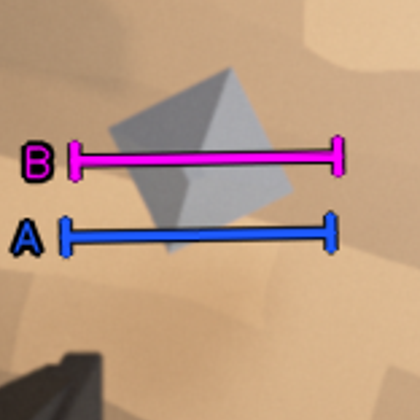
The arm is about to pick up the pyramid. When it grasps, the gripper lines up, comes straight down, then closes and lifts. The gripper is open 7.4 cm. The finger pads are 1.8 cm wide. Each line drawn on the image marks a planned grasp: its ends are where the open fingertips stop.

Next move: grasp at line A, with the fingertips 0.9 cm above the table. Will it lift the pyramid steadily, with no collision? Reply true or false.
false
